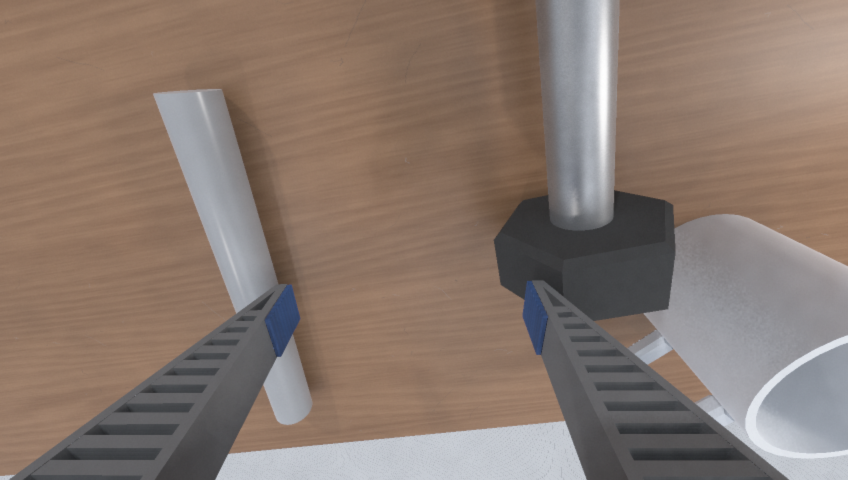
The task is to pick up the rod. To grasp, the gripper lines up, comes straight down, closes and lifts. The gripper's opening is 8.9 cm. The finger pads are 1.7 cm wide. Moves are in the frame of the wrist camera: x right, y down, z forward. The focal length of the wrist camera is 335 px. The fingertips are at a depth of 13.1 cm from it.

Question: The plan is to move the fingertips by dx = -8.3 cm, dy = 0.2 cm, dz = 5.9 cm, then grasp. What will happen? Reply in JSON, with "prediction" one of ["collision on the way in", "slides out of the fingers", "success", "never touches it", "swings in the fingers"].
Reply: {"prediction": "success"}

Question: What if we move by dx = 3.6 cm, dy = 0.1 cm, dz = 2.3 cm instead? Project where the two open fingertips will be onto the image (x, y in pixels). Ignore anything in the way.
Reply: (393, 294) and (588, 291)

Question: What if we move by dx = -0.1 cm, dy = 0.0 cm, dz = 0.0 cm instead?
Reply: (295, 301) and (522, 298)

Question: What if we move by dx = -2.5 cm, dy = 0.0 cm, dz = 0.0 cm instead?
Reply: (232, 301) and (459, 298)

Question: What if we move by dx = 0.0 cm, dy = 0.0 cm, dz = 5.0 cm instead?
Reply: (331, 284) and (496, 282)

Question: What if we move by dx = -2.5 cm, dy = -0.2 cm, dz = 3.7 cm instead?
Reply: (273, 284) and (451, 281)

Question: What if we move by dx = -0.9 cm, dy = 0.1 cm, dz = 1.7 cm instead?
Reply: (291, 296) and (491, 293)

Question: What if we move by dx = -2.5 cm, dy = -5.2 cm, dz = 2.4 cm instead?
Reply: (263, 179) and (454, 175)
